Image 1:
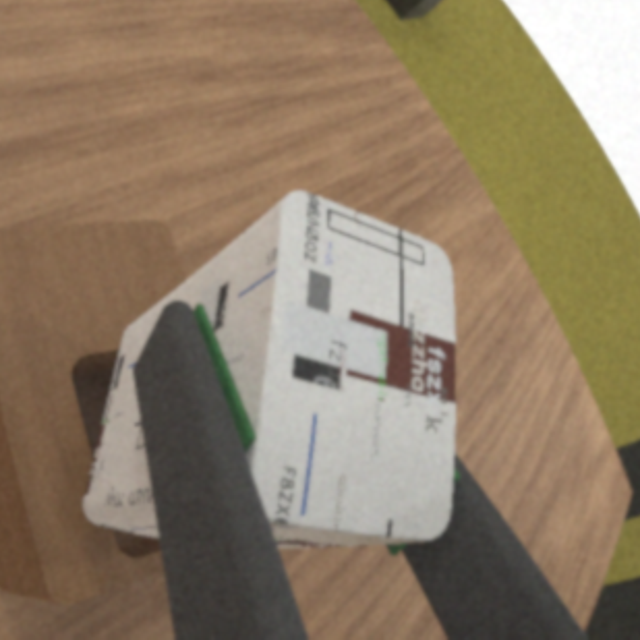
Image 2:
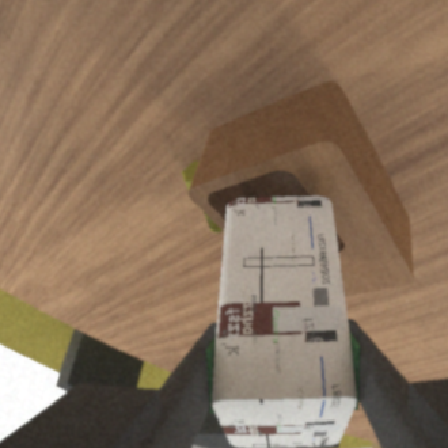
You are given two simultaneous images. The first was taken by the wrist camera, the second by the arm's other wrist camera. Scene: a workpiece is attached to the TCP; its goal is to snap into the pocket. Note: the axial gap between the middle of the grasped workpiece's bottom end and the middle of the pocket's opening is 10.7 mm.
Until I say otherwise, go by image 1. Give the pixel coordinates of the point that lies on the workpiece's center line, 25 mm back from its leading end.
[223, 419]
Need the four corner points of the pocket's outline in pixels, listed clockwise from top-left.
[66, 358], [189, 335], [245, 516], [122, 564]
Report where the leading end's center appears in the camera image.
[175, 435]
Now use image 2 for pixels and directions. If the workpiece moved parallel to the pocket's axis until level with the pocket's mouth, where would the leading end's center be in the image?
[283, 224]
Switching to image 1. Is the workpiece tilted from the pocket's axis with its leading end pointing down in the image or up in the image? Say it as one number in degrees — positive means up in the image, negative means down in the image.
0
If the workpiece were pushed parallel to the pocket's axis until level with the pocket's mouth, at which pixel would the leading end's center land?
[153, 441]
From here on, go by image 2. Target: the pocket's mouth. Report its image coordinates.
[278, 224]
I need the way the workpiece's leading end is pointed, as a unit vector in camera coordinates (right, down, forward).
[-0.01, -0.74, 0.68]
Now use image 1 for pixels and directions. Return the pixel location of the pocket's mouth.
[159, 443]
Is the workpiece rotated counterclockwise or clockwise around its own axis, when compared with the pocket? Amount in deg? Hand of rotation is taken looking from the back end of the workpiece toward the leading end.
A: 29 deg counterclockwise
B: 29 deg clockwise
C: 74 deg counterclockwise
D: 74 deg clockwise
B
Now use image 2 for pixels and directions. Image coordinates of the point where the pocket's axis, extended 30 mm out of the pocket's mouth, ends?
[268, 285]
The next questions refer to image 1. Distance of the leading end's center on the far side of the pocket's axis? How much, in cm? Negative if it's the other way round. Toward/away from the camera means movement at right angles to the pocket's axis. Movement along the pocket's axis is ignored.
-0.18
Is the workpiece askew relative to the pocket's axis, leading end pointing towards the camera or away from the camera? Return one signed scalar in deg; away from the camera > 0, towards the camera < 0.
+10
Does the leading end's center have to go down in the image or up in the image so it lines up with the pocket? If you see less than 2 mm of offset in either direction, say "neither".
neither
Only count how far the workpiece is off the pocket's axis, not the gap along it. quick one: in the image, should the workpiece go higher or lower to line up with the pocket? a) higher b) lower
b
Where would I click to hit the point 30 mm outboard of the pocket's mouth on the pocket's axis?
[229, 421]
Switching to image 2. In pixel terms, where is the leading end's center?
[280, 245]
